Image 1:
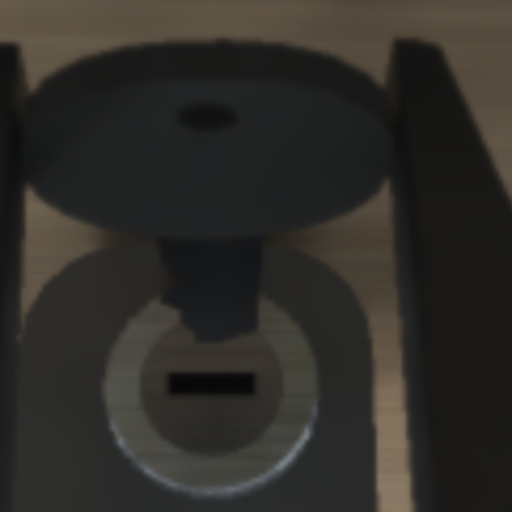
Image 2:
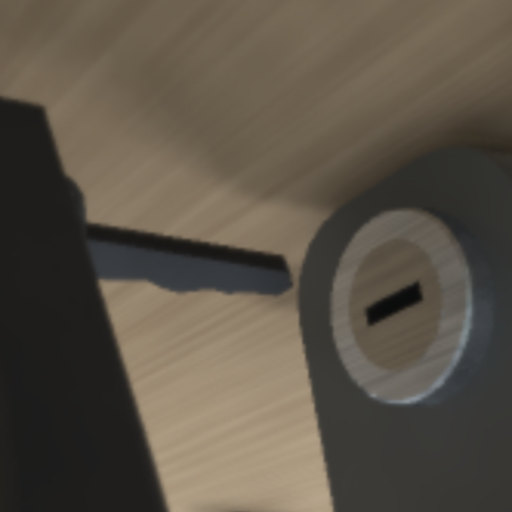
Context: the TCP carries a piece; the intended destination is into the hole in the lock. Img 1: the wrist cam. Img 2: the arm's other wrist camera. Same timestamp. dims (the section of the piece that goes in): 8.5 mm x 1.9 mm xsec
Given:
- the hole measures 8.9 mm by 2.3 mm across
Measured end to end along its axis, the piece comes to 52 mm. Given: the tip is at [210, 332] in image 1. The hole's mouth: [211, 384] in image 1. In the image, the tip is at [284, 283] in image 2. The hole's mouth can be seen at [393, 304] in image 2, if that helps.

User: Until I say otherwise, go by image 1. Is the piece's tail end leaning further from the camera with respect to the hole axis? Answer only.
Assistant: Yes
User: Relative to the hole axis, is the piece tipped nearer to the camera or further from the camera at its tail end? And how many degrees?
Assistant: Further, 2 degrees
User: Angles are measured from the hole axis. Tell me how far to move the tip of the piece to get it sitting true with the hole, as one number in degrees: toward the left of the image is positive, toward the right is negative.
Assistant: -2°
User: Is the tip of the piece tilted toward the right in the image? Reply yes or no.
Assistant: no
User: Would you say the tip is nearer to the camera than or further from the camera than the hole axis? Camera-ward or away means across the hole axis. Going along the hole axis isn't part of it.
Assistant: Further
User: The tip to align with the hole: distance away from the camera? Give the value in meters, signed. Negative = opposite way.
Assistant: -0.0010
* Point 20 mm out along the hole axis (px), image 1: [205, 325]
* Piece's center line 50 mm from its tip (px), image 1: [206, 71]
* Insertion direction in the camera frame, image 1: [0.02, 0.42, 0.91]
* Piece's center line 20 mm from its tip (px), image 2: [119, 256]
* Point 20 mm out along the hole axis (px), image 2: [239, 288]
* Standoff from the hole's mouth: 0.0144 m
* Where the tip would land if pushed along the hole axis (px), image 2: [393, 294]
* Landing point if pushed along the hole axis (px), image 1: [214, 374]
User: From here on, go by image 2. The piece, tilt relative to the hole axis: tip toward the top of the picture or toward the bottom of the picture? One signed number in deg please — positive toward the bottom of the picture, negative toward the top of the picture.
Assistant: 3
